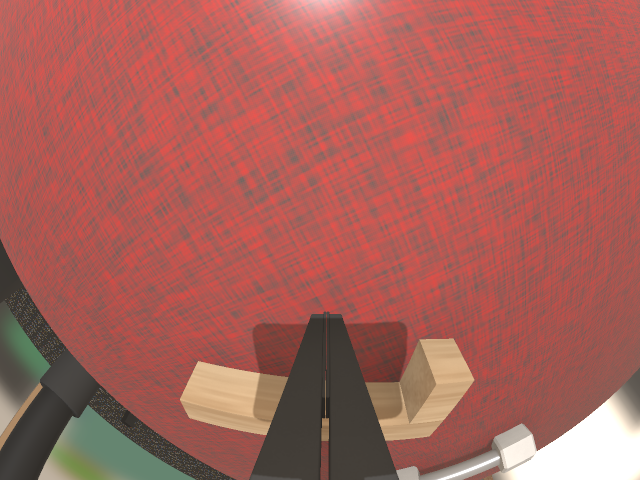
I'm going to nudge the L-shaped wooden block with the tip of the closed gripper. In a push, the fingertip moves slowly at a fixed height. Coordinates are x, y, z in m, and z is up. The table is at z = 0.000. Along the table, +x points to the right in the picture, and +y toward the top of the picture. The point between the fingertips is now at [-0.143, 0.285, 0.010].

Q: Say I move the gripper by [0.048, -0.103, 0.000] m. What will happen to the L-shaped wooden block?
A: It slides, and turns clockwise by about 25° (seen from above).

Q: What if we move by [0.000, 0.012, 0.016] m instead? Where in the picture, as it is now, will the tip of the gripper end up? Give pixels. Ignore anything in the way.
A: [326, 328]

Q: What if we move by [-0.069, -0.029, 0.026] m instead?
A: [185, 391]

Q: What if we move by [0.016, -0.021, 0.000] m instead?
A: [358, 354]
